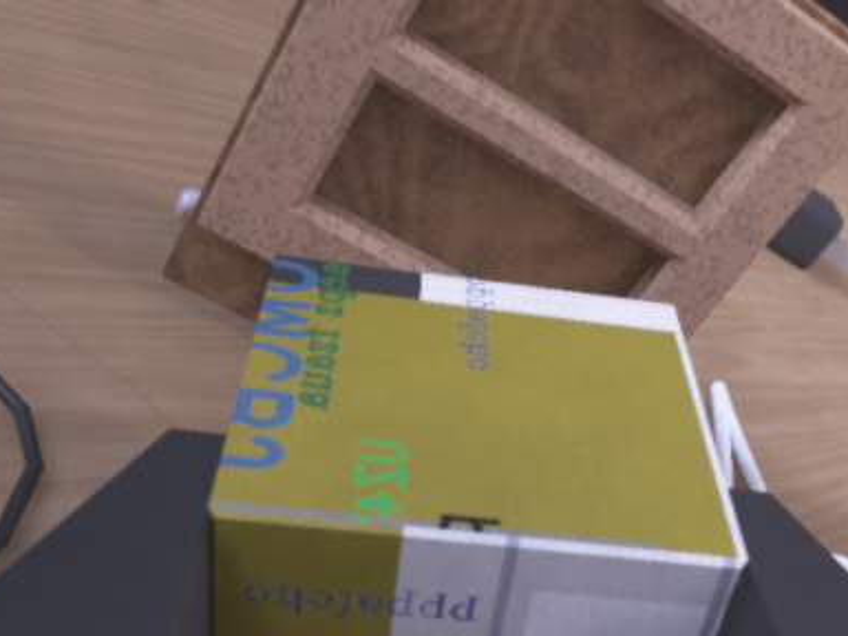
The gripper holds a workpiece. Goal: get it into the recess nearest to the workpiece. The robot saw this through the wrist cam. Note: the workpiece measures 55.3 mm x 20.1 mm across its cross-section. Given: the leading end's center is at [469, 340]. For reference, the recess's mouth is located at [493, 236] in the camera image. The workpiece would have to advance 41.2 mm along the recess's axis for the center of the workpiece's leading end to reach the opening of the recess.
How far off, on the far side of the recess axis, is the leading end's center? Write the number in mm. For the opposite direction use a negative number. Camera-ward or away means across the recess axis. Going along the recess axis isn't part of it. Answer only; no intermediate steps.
-4
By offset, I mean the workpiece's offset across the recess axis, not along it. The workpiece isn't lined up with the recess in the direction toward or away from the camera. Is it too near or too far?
Too near
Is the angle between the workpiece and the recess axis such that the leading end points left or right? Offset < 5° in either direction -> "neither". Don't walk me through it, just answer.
neither
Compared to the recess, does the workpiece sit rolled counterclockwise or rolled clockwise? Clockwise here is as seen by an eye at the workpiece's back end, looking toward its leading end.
counterclockwise
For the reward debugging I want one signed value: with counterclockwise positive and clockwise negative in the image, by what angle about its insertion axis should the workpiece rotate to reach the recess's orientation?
-24°
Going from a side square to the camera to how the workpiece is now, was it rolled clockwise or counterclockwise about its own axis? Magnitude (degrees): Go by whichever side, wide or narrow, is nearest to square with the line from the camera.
8° clockwise
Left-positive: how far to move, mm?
-4 mm
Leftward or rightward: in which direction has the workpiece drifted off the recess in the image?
Leftward
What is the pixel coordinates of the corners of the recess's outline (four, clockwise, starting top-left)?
[374, 84], [671, 263], [593, 363], [306, 206]
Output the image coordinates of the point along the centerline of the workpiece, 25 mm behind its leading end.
[470, 441]
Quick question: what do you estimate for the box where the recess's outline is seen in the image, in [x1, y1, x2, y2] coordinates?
[306, 84, 671, 363]
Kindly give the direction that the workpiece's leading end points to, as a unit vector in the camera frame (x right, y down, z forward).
[-0.04, -0.63, 0.77]
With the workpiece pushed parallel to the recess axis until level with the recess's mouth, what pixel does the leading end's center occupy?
[467, 216]
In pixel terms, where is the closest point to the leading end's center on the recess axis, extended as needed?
[499, 361]
